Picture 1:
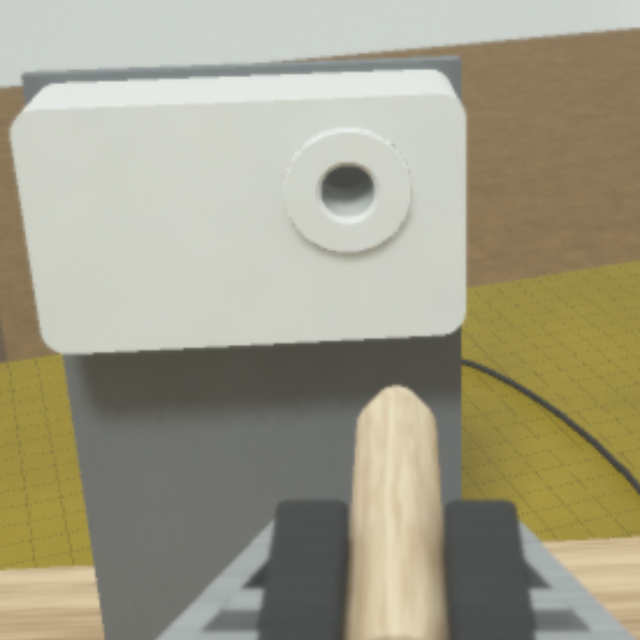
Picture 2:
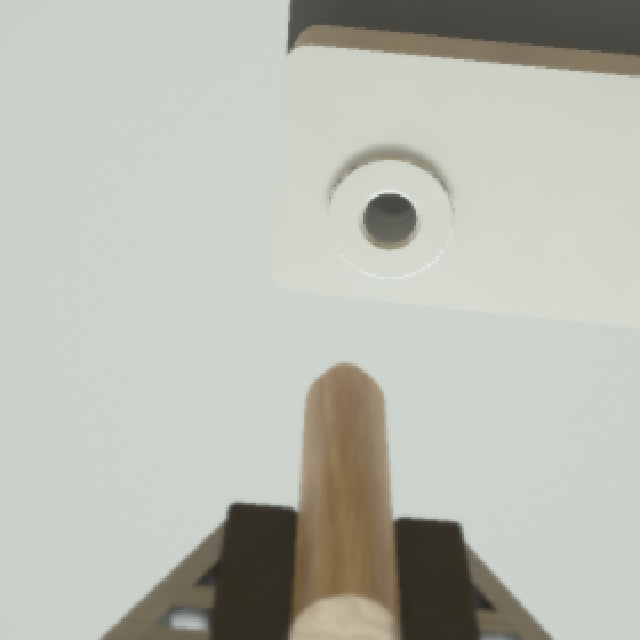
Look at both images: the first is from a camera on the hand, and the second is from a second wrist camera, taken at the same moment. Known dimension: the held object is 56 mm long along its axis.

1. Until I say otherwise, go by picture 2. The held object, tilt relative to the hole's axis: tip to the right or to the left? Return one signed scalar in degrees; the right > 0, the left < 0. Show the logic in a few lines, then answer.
Tip at [344, 382]
50 mm back along its center line: [345, 603]
If it were straight, that would be at [309, 602]
The difference has a component of 36.0 px to the right
At about 9.72 px/mm, that's 36.0 / 9.72 = 3.7 mm
Its back end leans asin(3.7 / 50) = 4° that way, so its tip points to the left
=> -4
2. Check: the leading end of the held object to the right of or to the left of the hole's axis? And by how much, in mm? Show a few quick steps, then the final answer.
Tip at [344, 382], hole at [389, 220]
Gap along the axis ≈ 85.3 mm
Pushed straight in, it lands at [374, 198]
Its miss has a component of 17.9 px to the left
Scale that way ≈ 4.77 px/mm
Offset = 17.9 / 4.77 = 3.8 mm
=> left, 3.8 mm
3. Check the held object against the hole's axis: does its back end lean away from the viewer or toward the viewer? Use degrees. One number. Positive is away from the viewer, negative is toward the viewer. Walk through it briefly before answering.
Tip at [344, 382]
50 mm back along its center line: [345, 603]
If it were straight, that would be at [309, 602]
The difference has a component of 3.7 px toward the viewer
At about 7.9 px/mm, that's 3.7 / 7.9 = 0.5 mm
Its back end leans asin(0.5 / 50) = 1° that way, so its tip points away from the viewer
=> -1
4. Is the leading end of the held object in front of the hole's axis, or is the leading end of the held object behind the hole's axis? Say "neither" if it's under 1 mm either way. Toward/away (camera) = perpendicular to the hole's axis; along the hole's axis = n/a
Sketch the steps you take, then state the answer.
Picture 2: tip at [344, 382], hole at [389, 220]
Picture 1: tip at [396, 406], hole at [348, 193]
Let g be the gap along the axis, d the offset away from picture 2's camera, and s the offset to the right in picture 2
s ≈ -3.7 mm
In picture 2 it looks 23.6 mm out along the axis: 0.33 g + 0.95 d + 0.02 s = 23.6
In picture 1 it looks 30.7 mm out along the axis: 0.31 g - 0.95 d - 0.1 s = 30.7
Solving: g = 84.4 mm, d = -4.4 mm
=> in front
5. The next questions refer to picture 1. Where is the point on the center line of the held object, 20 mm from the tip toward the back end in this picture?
[396, 482]
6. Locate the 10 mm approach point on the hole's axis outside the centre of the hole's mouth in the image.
[349, 208]
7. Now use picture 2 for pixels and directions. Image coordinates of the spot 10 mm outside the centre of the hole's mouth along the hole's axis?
[387, 236]
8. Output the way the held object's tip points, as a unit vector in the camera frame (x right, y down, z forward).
[0.00, -0.40, 0.91]
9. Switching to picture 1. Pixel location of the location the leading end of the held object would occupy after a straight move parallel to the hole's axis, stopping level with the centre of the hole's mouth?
[366, 212]
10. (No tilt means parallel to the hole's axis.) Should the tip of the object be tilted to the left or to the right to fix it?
The tip should be tilted to the left.
